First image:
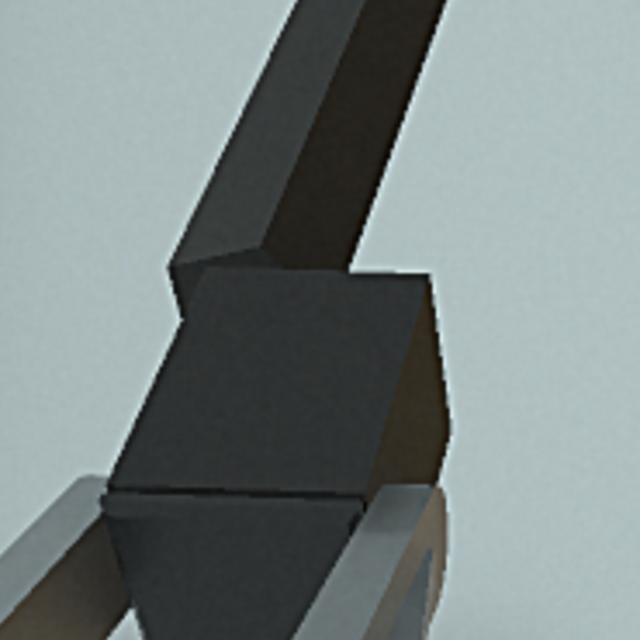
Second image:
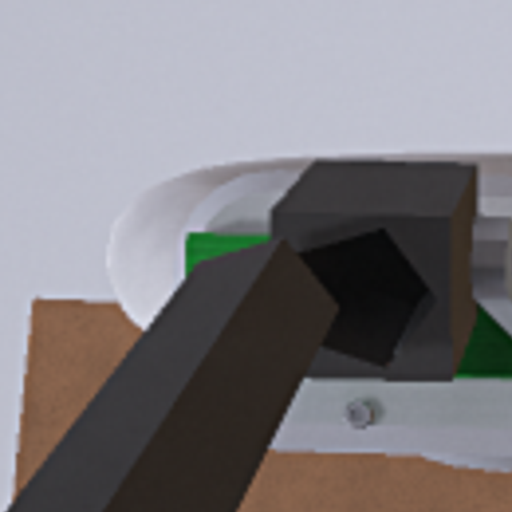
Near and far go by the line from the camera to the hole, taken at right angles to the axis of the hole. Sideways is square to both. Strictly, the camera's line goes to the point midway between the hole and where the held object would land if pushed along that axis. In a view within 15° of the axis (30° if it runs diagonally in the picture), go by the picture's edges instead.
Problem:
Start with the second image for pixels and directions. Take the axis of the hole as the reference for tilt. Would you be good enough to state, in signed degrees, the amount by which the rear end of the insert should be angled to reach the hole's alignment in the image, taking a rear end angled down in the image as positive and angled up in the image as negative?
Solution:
-2°
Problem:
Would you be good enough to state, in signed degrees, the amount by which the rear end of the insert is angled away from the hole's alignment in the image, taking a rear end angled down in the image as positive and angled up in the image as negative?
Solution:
+2°
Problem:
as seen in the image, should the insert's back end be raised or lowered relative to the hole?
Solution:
it should be raised.
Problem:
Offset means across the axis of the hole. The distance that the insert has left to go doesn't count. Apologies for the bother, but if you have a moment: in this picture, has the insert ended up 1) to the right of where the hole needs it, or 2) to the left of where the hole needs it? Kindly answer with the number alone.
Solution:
2
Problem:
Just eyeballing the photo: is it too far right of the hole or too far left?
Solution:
It's too far left.
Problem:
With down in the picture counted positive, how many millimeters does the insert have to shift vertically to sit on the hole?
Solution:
0.8 mm
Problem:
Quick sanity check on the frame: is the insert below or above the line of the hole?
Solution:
Above
